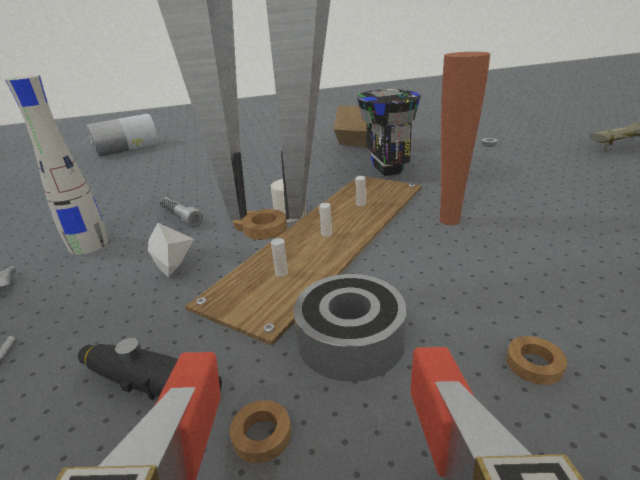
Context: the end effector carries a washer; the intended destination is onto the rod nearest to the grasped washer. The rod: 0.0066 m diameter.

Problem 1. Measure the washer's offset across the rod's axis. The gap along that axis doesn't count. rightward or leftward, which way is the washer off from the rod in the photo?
leftward
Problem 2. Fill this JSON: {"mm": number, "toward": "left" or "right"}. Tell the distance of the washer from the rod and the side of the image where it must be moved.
{"mm": 4.8, "toward": "right"}
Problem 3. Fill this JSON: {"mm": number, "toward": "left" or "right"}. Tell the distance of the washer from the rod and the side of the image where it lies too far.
{"mm": 4.8, "toward": "left"}
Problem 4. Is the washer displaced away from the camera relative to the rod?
No
